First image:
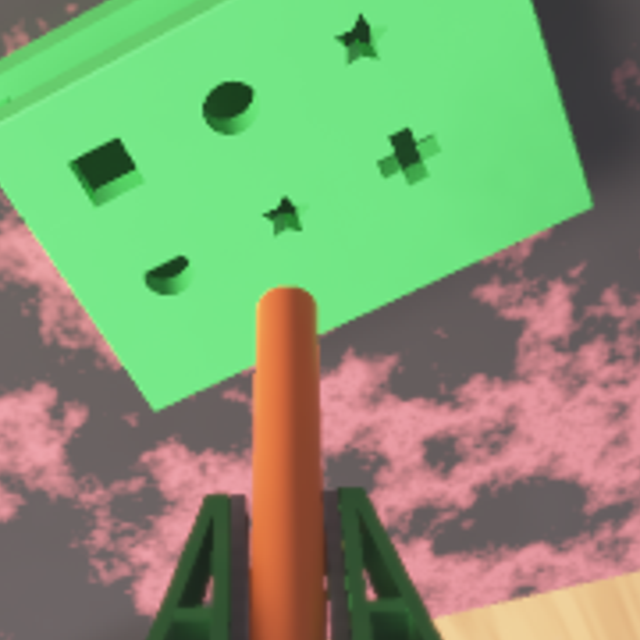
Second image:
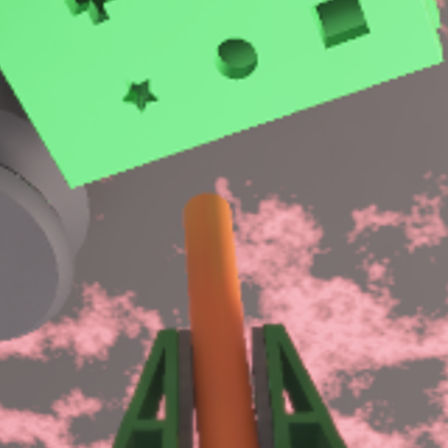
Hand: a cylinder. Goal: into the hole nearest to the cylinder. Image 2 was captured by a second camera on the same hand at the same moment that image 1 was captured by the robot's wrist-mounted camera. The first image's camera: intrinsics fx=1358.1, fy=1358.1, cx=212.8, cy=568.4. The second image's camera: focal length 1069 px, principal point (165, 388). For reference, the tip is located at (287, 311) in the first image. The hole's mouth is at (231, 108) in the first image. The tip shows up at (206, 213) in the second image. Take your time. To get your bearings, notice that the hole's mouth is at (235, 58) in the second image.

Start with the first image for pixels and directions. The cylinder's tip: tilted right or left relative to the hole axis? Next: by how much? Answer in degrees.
right, 10 deg

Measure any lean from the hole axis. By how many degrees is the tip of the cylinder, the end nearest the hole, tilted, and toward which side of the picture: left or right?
10° to the right
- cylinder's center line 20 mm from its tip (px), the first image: (287, 423)
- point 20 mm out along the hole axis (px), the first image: (253, 181)
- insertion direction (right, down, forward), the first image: [-0.14, -0.71, 0.69]
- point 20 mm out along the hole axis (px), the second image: (223, 113)
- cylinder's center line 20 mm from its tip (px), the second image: (214, 295)
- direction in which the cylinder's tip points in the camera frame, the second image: [-0.02, -0.68, 0.73]
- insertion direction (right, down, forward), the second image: [0.15, -0.68, 0.72]
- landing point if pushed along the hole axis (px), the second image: (239, 60)
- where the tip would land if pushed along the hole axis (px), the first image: (226, 107)

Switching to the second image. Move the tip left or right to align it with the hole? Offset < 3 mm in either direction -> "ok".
ok
